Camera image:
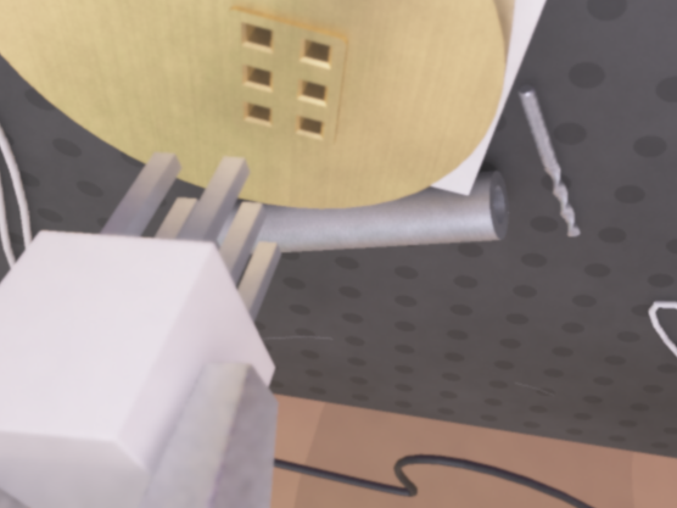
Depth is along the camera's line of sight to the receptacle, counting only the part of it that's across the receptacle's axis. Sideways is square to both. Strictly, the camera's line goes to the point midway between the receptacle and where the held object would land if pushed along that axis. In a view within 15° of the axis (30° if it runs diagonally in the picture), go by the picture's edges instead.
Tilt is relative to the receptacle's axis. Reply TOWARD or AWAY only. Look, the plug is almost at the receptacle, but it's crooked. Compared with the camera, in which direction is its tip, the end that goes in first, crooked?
AWAY
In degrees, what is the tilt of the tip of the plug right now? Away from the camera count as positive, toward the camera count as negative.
+3°
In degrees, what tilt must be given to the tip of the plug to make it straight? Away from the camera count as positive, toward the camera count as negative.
-3°
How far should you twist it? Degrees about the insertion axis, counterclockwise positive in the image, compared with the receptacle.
-15
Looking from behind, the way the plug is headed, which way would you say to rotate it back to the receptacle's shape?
Clockwise.
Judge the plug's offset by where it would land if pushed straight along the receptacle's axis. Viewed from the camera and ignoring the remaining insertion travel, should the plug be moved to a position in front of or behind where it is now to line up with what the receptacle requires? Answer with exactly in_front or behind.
in_front
